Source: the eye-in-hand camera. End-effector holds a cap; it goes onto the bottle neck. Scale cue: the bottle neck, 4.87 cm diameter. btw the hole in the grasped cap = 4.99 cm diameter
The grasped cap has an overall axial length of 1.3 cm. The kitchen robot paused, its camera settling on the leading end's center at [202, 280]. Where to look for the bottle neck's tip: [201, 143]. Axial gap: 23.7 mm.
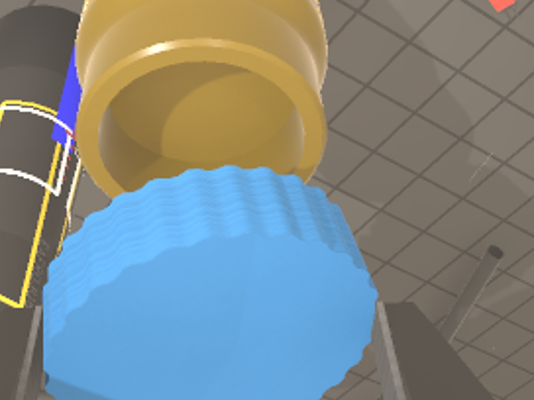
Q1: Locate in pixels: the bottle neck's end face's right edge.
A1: [322, 143]
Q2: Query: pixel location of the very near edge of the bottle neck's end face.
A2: [201, 46]
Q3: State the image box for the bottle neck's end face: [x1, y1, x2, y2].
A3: [80, 46, 322, 226]
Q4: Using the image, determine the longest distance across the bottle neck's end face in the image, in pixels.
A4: 242
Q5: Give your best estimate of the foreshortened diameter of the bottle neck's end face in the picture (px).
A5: 179
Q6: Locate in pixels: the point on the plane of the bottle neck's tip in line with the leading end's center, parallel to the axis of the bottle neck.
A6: [202, 178]
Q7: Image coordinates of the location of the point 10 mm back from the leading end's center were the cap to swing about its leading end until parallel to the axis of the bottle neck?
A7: [202, 333]
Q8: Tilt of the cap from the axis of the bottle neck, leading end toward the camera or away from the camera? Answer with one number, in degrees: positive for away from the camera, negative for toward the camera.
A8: 0
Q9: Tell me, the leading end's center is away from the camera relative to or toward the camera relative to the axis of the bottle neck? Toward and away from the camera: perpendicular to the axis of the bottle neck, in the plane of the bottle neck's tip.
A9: away
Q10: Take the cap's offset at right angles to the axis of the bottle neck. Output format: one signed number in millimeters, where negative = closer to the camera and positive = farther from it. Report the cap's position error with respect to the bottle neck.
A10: 9.4
